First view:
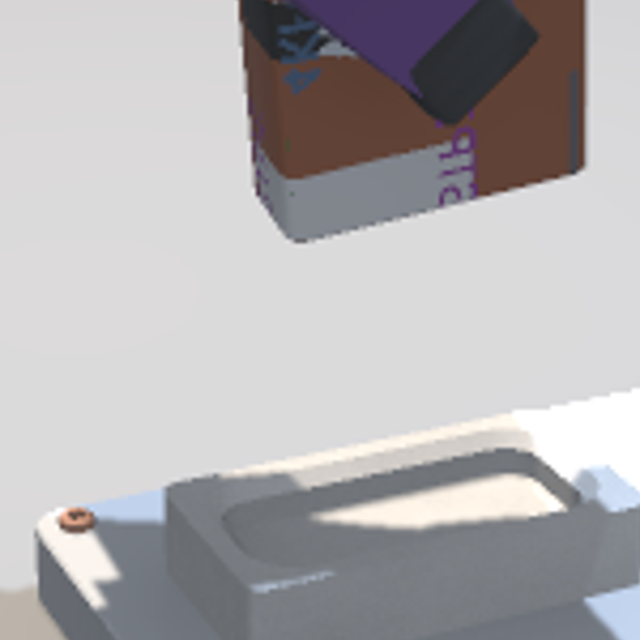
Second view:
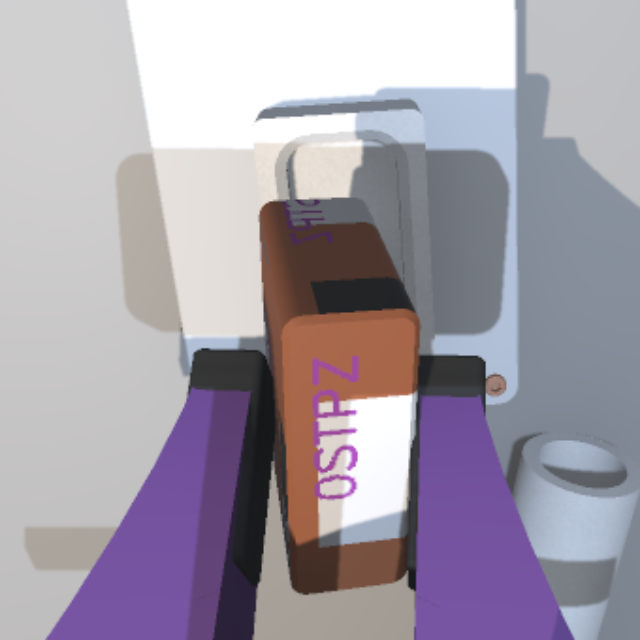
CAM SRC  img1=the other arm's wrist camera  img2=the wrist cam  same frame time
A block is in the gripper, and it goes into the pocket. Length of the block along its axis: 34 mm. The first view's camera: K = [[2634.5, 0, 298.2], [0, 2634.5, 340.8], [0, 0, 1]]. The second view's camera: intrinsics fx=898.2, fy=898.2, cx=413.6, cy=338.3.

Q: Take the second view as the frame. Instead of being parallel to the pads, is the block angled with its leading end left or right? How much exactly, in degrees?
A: Left, 13.7°
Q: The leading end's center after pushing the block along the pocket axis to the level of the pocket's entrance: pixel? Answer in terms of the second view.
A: [320, 242]
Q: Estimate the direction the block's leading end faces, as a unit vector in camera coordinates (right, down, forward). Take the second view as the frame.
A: [-0.22, -0.50, 0.84]
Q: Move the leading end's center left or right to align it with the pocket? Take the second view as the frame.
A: Right
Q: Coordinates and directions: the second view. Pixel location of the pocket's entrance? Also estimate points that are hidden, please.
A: [350, 263]
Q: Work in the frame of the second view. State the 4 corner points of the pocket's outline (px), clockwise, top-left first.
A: [282, 147], [396, 139], [410, 366], [308, 375]
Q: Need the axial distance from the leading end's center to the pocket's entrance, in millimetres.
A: 41 mm
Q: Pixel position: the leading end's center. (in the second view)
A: [315, 325]
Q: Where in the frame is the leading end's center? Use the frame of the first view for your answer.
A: [421, 182]
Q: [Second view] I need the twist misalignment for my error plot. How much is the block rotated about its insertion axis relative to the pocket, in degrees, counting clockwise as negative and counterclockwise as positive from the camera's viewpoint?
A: -4.5°
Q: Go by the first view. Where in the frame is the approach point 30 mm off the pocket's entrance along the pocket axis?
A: [406, 282]
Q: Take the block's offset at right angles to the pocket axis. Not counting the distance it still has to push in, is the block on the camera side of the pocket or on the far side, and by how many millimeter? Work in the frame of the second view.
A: On the camera side, 4 mm.
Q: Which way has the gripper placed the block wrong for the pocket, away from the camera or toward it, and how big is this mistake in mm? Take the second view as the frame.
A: Toward the camera, 4 mm.
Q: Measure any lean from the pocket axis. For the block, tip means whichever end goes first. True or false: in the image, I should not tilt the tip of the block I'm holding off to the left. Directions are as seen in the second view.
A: True
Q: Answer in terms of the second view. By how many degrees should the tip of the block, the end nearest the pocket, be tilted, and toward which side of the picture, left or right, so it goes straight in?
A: 8.6° to the right
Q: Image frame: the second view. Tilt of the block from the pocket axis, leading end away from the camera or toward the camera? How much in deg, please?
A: Toward, 6.6°
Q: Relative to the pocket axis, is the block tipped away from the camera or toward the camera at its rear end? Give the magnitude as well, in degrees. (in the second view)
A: Away, 6.6°
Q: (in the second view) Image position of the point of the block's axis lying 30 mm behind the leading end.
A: [346, 447]
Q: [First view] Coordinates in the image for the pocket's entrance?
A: [404, 494]
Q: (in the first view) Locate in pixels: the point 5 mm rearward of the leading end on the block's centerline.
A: [419, 148]
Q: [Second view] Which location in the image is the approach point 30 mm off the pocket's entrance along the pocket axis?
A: [352, 323]
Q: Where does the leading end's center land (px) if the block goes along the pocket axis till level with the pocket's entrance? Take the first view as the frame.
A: [417, 470]
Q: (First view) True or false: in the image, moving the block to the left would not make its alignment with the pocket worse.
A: True
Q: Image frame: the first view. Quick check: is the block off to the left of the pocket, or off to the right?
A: It's off to the right.
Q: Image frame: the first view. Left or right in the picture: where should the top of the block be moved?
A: Right
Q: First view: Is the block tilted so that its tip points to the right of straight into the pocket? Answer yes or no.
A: yes
